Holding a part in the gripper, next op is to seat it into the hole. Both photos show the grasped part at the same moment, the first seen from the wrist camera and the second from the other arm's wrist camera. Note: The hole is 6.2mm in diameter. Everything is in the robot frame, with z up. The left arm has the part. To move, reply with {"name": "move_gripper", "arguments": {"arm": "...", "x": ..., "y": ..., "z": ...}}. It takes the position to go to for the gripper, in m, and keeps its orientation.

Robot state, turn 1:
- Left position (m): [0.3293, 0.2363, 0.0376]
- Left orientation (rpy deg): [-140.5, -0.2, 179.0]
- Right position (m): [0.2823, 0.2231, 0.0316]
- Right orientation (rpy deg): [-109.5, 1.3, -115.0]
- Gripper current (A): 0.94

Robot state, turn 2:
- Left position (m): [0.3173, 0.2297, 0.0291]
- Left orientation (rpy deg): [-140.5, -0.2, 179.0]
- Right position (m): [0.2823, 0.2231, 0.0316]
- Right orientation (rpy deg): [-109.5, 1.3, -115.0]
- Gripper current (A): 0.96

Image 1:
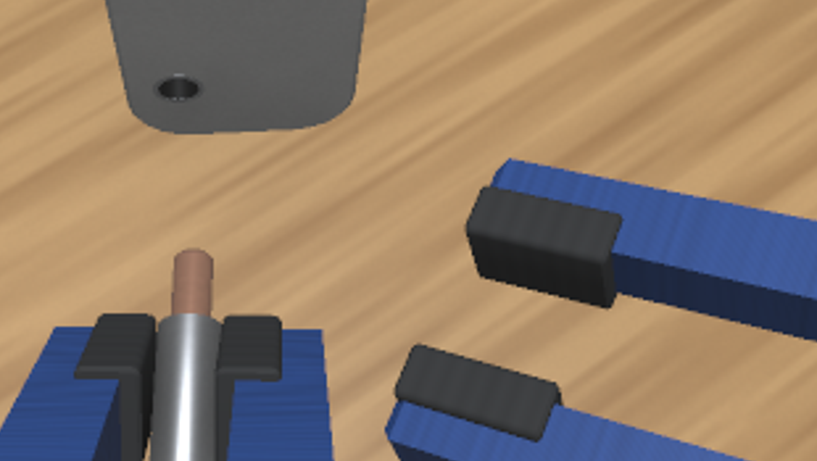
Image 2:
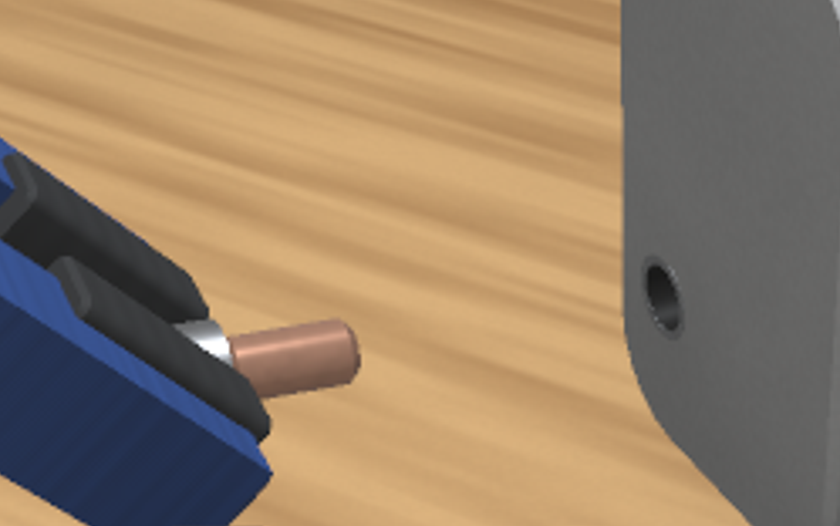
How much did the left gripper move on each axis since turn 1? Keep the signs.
[-0.0120, -0.0066, -0.0085]
